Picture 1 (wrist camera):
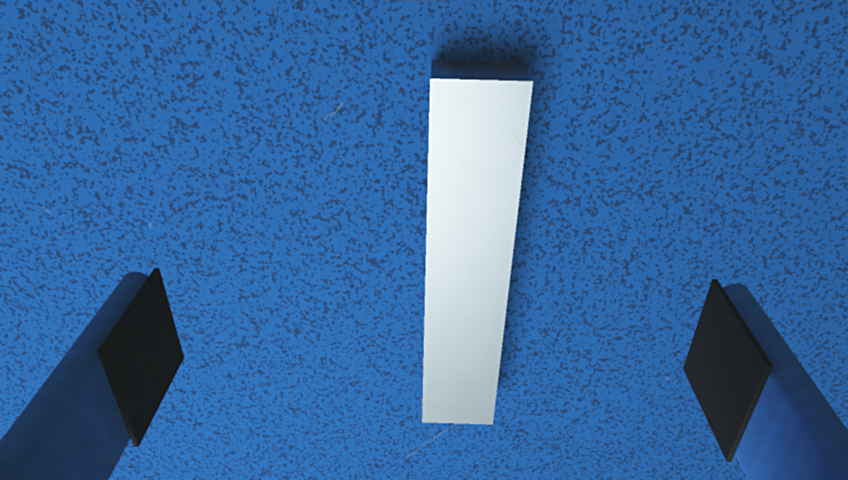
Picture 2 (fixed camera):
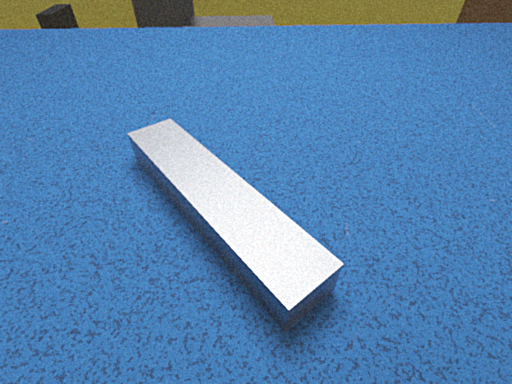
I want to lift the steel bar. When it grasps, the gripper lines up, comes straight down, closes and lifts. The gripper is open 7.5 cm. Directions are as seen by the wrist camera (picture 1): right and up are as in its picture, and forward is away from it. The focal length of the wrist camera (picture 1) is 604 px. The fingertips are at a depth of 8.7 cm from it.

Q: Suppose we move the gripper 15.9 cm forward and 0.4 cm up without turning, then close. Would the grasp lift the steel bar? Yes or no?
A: Yes
